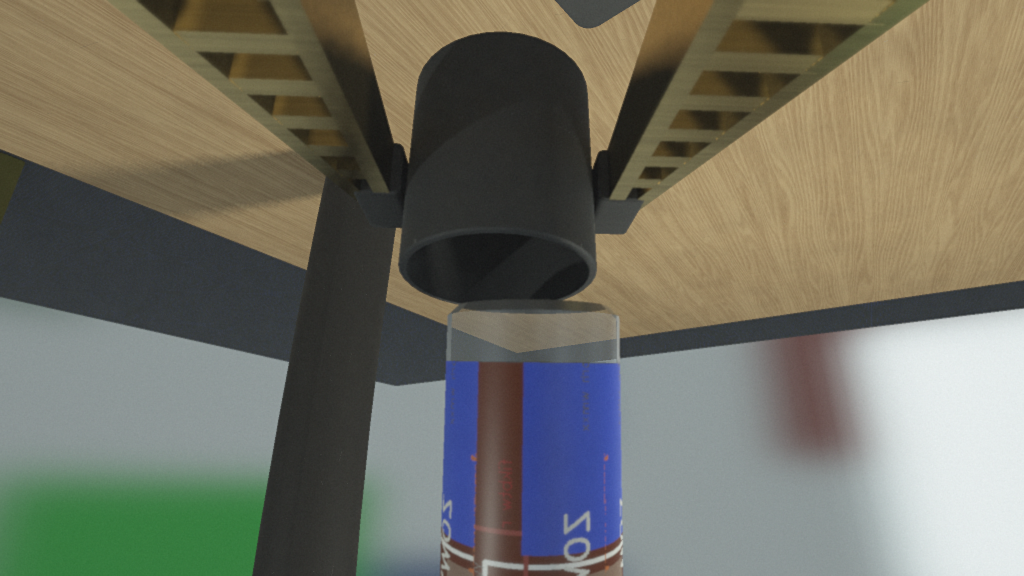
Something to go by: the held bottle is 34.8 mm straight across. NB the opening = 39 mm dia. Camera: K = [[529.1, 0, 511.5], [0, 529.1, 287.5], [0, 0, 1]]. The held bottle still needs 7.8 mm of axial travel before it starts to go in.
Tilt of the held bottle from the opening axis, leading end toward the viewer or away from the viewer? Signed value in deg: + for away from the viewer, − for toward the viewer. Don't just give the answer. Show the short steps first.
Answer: If it were straight, the held bottle would be seen about 70° from end-on
It's seen about 85° from end-on
Its tail end leans 85 - 70 = 15° away from the viewer, so its leading end points toward the viewer
Answer: -15
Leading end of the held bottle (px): [533, 307]
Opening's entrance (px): [497, 276]
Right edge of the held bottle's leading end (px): [607, 308]
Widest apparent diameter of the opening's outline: 184 px
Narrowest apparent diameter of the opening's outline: 74 px
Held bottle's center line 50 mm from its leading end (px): [530, 564]
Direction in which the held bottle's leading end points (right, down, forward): [0.01, -0.99, 0.13]
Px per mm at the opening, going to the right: 4.7
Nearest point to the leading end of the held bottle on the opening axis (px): [497, 310]
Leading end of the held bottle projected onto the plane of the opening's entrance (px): [533, 273]
